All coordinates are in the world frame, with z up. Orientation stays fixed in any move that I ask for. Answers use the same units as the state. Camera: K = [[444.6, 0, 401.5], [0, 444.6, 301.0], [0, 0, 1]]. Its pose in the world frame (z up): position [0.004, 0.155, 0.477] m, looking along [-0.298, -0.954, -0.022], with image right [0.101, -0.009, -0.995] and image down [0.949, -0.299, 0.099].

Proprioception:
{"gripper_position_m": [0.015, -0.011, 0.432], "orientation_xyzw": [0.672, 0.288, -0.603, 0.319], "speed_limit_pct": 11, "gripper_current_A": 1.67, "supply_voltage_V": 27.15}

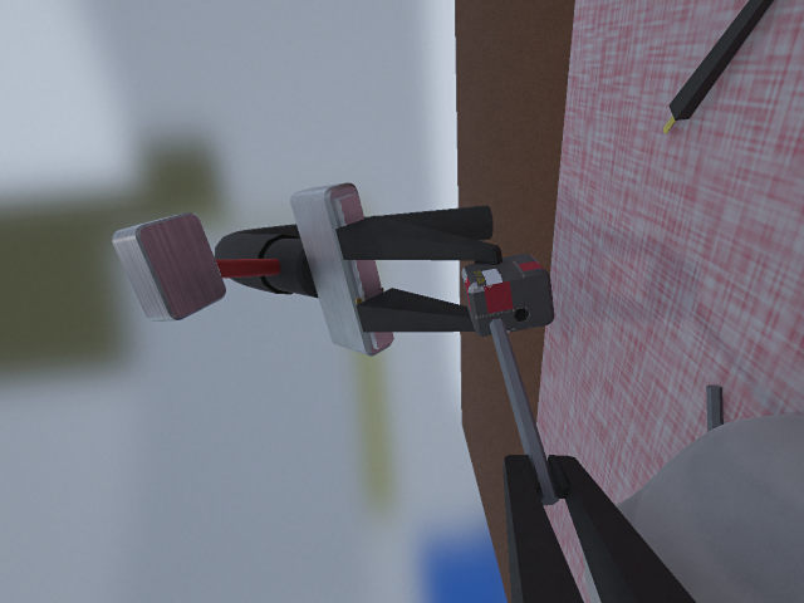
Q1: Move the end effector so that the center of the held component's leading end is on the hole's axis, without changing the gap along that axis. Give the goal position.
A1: [0.016, -0.010, 0.419]
